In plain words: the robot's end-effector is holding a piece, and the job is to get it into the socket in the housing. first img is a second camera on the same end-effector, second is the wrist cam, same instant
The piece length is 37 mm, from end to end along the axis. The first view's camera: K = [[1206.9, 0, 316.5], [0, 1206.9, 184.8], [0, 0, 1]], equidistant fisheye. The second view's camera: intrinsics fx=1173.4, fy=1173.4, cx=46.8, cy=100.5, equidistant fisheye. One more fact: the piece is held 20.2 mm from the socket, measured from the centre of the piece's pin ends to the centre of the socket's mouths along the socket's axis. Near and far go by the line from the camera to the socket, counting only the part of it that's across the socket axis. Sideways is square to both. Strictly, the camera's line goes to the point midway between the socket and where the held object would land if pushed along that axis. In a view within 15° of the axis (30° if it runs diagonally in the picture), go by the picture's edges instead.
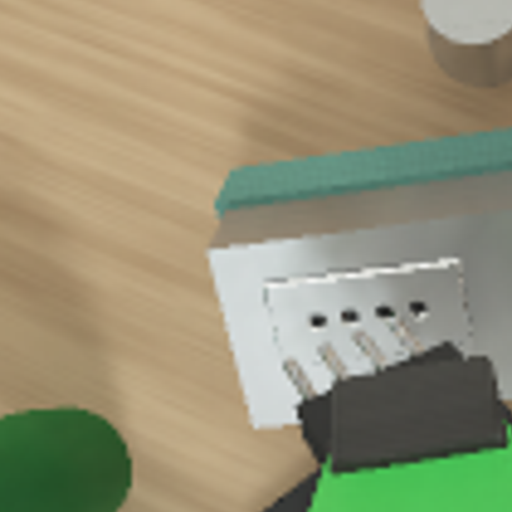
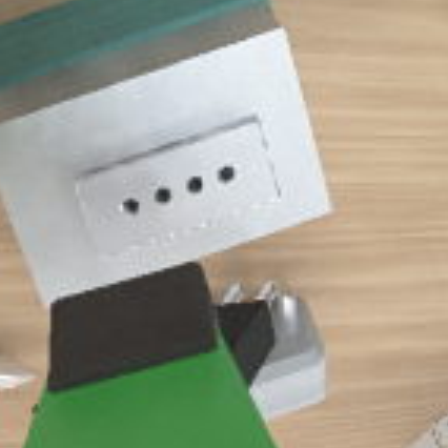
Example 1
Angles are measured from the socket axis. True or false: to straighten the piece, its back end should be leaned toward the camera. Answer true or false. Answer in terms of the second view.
false
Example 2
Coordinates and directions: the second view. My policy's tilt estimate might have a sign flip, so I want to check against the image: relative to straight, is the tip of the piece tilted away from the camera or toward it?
The tip is tilted away from the camera.
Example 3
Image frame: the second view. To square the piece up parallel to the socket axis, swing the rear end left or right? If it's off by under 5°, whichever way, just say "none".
Right
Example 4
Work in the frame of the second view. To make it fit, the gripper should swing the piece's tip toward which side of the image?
Left
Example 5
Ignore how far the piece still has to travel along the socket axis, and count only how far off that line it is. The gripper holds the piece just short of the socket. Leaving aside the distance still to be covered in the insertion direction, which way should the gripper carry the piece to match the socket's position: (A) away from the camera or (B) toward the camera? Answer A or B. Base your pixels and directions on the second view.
B
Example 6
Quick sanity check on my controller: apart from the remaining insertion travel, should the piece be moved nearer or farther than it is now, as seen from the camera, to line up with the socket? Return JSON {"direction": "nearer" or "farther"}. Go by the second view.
{"direction": "nearer"}
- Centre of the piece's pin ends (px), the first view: (342, 342)
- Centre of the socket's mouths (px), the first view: (367, 316)
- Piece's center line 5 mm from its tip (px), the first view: (357, 363)
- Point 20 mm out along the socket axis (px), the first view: (356, 386)
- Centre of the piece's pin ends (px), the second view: (221, 292)
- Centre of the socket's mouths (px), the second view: (179, 191)
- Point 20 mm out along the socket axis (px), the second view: (203, 251)
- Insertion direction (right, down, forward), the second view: [-0.07, -0.34, 0.94]
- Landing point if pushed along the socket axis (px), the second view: (195, 229)
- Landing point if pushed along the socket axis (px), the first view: (355, 274)
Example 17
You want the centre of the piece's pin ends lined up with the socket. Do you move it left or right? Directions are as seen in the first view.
Right
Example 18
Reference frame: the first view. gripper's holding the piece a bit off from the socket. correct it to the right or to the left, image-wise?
to the right
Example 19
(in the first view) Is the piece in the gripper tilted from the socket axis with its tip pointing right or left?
Left
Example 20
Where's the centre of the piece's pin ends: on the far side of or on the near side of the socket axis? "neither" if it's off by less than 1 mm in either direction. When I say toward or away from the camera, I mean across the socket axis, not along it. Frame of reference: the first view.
Near side
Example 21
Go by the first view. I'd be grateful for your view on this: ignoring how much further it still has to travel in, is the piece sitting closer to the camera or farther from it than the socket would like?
closer
